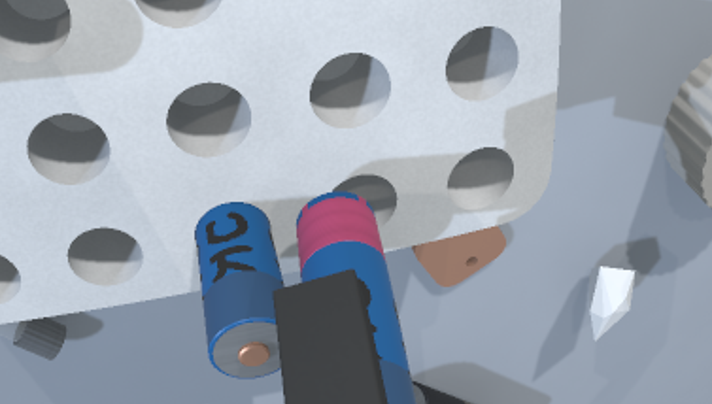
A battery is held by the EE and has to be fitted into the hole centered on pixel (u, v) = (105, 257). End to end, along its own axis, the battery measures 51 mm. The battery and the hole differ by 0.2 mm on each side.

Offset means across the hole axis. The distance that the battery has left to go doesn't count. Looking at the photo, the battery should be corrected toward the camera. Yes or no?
No
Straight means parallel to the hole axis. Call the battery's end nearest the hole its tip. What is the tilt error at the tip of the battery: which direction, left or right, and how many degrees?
Right, 7°
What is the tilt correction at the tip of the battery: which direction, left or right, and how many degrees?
Left, 7°
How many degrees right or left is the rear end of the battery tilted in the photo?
7° left.
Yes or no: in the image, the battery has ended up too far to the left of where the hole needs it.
No
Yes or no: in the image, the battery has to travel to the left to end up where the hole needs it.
Yes
